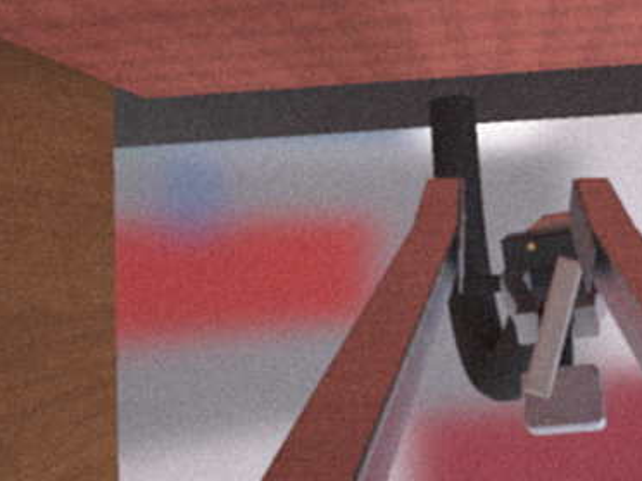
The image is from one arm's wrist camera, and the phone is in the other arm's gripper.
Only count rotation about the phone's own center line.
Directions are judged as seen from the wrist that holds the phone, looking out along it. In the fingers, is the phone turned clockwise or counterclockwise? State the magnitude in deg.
Counterclockwise, 22°
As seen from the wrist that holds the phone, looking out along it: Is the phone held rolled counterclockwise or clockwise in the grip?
Counterclockwise
